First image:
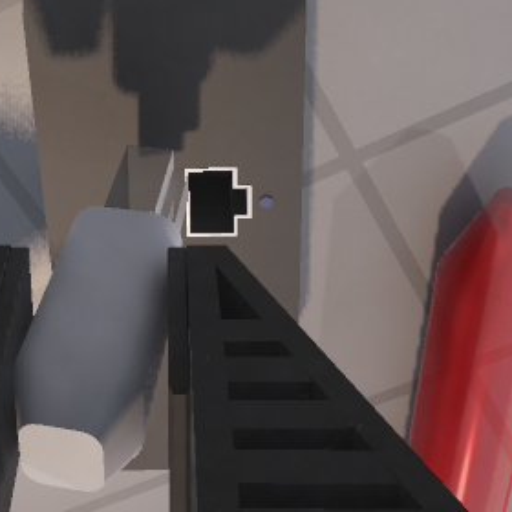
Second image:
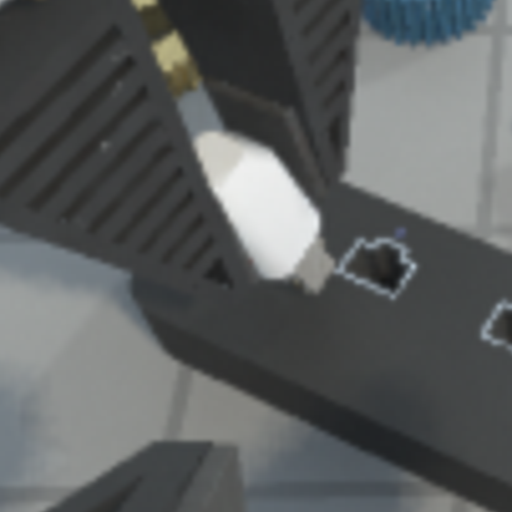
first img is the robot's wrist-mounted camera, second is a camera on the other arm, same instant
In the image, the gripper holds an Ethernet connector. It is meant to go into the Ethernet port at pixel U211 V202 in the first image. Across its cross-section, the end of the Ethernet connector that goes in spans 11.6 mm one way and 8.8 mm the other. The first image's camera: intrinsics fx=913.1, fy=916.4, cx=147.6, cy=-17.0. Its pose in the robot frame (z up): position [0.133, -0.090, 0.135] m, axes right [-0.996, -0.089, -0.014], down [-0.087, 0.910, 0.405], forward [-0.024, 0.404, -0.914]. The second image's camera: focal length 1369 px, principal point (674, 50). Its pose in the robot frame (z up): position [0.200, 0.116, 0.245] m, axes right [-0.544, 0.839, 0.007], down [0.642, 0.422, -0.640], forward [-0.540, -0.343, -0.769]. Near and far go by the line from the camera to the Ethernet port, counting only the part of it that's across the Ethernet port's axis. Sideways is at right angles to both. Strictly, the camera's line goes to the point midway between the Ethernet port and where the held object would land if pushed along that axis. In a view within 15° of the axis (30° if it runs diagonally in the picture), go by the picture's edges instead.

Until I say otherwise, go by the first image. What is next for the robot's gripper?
Tilt the Ethernet connector's rear end 11° right, pivoting on its tip. Shift the Ethernet connector 8.9 mm right and 9.5 mm to the far side. Then push it straight in.
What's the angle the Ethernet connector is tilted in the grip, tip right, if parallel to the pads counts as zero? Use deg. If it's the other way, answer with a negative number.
11
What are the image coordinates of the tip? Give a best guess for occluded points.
(151, 179)
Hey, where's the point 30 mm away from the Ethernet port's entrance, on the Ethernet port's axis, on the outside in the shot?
(223, 352)
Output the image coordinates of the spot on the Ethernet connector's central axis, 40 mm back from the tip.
(77, 409)
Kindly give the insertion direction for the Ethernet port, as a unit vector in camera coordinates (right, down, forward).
[0.01, -0.40, 0.91]
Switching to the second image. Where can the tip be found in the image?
(299, 267)
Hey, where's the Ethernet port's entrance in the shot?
(376, 268)
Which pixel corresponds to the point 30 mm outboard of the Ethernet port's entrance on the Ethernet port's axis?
(348, 178)
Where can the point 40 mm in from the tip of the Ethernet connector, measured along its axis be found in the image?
(224, 176)
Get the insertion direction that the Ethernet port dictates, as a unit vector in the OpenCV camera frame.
[-0.01, 0.64, 0.77]
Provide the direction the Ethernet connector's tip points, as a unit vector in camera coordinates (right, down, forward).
[0.06, 0.50, 0.87]
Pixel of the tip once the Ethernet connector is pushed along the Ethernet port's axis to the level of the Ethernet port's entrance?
(307, 286)
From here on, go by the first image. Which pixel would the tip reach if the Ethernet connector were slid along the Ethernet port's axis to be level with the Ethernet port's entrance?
(151, 152)
